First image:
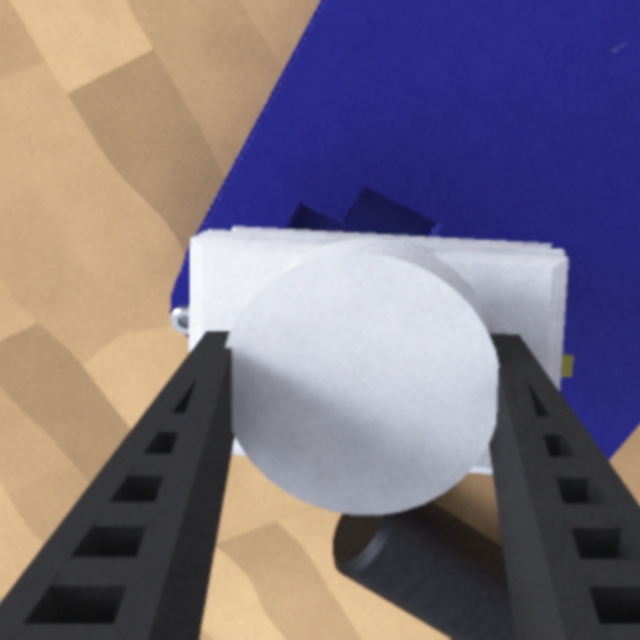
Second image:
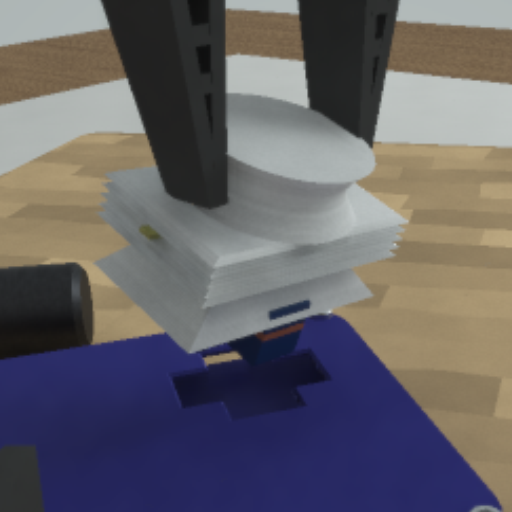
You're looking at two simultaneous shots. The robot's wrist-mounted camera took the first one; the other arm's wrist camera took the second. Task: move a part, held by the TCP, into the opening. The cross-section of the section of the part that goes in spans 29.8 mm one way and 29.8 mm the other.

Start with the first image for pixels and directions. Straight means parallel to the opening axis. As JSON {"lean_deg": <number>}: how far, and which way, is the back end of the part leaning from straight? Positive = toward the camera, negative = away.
{"lean_deg": 20}

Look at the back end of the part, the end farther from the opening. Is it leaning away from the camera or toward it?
Toward it

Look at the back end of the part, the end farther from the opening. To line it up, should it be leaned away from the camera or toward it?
Away

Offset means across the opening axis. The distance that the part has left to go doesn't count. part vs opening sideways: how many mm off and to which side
6 mm, right

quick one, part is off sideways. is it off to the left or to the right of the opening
to the right

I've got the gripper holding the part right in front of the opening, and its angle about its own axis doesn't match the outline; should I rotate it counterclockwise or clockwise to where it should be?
Rotate it 28° clockwise.

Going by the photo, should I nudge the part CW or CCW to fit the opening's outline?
Nudge it 28° CW.

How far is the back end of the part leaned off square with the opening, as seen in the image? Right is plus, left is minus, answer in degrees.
-7°

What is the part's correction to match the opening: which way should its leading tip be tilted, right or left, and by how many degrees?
Left, 7 degrees

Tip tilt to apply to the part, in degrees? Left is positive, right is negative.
+7°

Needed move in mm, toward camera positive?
-2 mm
